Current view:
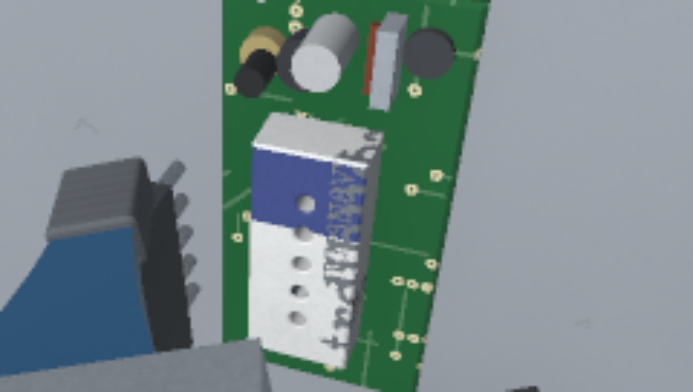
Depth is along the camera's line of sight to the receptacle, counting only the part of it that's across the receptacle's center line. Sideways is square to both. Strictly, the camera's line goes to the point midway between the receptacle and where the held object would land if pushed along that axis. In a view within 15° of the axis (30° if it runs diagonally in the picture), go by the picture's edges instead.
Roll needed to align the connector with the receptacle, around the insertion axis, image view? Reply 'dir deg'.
cw 4
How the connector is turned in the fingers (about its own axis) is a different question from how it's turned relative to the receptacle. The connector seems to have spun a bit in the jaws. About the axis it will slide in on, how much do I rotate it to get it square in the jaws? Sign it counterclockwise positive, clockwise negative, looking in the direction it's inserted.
9°
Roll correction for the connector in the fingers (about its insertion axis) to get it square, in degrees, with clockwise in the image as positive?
-9°
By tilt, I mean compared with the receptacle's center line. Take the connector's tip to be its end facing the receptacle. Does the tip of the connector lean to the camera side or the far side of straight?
It leans to the camera side, by 3°.
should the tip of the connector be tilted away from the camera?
yes
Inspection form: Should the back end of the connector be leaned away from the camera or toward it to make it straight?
The back end should be leaned 3° toward the camera.
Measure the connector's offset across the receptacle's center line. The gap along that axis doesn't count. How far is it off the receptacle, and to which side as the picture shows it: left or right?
16.0 mm to the left
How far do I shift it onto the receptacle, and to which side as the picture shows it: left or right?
16.0 mm to the right
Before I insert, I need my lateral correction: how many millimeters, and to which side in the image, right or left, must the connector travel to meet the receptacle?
16.0 mm, right
